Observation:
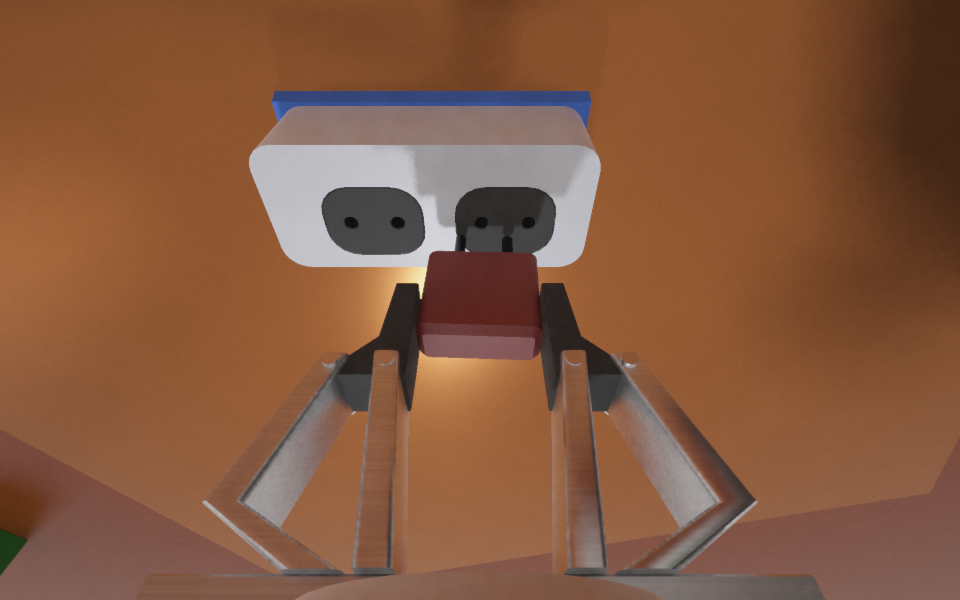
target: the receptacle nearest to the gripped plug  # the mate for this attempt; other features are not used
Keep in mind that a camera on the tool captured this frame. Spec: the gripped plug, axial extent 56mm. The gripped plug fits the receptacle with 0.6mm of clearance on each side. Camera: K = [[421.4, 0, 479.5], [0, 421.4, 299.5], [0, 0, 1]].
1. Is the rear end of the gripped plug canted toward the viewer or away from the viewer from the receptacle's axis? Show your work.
Tip at (484, 238)
50 mm back along its center line: (479, 333)
If it were straight, that would be at (485, 329)
The difference has a component of 4.0 px away from the viewer
At about 2.02 px/mm, that's 4.0 / 2.02 = 2.0 mm
Its rear end leans asin(2.0 / 50) = 2° that way, so its tip points toward the viewer
Final answer: away
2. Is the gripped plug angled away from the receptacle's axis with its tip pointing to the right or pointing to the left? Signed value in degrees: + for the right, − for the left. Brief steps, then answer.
Tip at (484, 238)
50 mm back along its center line: (479, 333)
If it were straight, that would be at (485, 329)
The difference has a component of 6.3 px to the left
At about 3.03 px/mm, that's 6.3 / 3.03 = 2.1 mm
Its rear end leans asin(2.1 / 50) = 2° that way, so its tip points to the right
Final answer: 2
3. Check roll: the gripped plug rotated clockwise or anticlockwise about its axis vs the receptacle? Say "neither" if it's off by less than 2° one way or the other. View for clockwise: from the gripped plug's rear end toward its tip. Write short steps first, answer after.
Across its tip, its midline runs from (456, 238) to (512, 239)
Matched to the receptacle, that would run from (456, 238) to (512, 239)
So it's rolled about 0°
Final answer: neither
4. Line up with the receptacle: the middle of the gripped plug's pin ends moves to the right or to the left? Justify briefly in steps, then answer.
Tip at (484, 238), receptacle at (505, 223)
Gap along the axis ≈ 2.2 mm
Pushed straight in, it lands at (484, 235)
Its miss has a component of 21.4 px to the left
Scale that way ≈ 2.43 px/mm
Offset = 21.4 / 2.43 = 8.8 mm
Final answer: right
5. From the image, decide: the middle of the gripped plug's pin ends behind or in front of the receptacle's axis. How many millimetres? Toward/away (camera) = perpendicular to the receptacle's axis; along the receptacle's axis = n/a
5.6 mm behind
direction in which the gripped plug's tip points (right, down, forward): [0.04, -0.73, 0.69]
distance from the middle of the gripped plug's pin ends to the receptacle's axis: 10.5 mm
